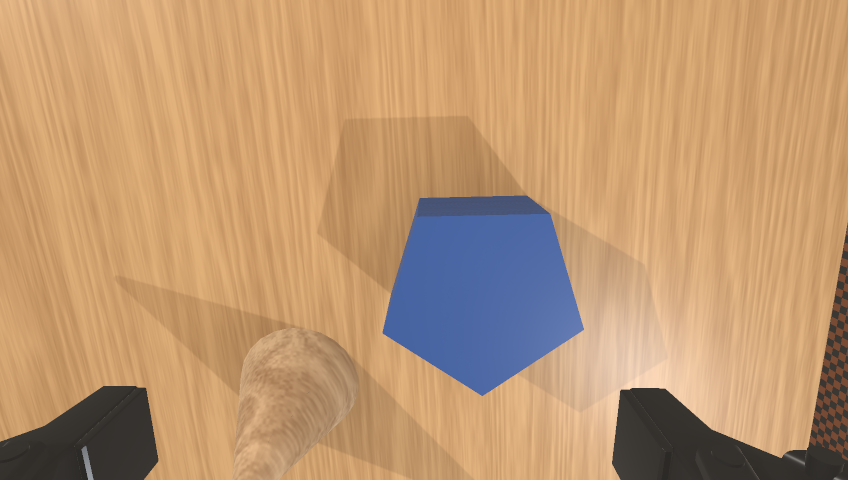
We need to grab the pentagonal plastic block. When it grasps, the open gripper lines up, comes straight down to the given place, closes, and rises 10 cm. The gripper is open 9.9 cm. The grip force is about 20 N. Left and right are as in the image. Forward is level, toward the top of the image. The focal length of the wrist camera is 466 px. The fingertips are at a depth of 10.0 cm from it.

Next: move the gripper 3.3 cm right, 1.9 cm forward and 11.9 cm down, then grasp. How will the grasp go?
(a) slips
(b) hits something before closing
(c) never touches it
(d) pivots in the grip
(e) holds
e

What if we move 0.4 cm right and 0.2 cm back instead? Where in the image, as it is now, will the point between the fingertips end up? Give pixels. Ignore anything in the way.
(402, 434)

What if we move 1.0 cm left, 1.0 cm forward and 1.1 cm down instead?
(341, 355)

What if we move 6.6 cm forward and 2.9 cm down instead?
(388, 106)

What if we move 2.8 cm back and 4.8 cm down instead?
(397, 408)

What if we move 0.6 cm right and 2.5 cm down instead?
(415, 365)

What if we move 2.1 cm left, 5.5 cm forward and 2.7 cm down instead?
(301, 153)
